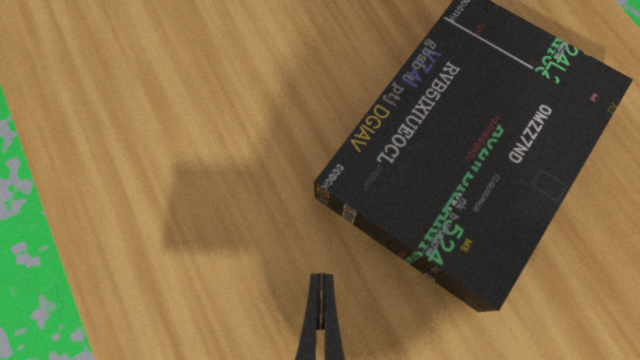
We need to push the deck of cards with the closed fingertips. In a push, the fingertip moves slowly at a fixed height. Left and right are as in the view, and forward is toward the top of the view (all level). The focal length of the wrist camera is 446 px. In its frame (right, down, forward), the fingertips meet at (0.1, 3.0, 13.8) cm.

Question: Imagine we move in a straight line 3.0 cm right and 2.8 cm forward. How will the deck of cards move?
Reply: It slides along with almost no turn.

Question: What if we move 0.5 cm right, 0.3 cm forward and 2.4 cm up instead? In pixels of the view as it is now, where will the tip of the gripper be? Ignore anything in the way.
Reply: (342, 255)

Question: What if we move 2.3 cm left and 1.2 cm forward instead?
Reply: (248, 238)

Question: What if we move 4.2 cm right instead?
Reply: (456, 279)

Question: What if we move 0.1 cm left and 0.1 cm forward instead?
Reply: (317, 273)
